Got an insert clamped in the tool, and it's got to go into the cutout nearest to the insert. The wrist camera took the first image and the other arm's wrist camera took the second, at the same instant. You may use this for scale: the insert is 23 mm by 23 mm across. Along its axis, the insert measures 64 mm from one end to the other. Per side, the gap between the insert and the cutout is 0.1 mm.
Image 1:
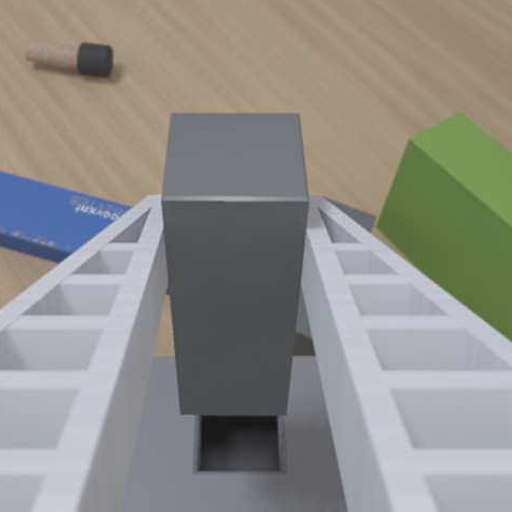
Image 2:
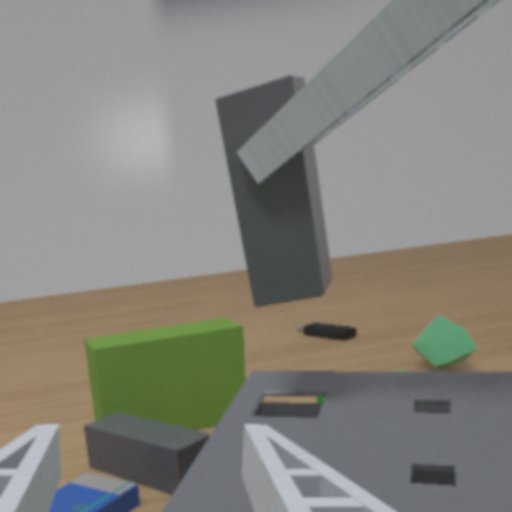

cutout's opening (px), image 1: x=239, y=428
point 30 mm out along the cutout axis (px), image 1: x=240, y=379

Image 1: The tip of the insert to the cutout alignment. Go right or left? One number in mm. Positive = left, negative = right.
-1.7

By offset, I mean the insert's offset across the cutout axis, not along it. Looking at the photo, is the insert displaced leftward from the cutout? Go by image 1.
Yes
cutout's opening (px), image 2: x=289, y=403
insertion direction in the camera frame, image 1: [0.00, 0.62, 0.79]
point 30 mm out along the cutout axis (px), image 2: x=286, y=324
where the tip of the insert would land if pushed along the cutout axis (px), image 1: x=233, y=440
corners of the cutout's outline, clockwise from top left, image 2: x=265, y=391, x=325, y=392, x=316, y=417, x=251, y=415

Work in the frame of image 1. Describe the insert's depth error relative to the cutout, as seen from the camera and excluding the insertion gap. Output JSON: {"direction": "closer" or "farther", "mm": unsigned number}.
{"direction": "closer", "mm": 3.4}
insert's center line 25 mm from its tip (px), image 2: x=282, y=218
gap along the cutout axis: 41.2 mm
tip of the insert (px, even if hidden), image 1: x=233, y=371
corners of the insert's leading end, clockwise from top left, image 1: x=187, y=332, x=279, y=332, x=284, y=414, x=182, y=414

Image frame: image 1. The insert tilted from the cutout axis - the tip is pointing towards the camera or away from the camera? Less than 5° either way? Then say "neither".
towards
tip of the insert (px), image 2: x=294, y=293
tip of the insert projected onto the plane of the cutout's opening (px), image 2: x=297, y=405
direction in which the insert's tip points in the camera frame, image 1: [-0.01, 0.72, 0.70]

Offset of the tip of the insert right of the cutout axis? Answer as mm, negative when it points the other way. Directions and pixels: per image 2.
3.0
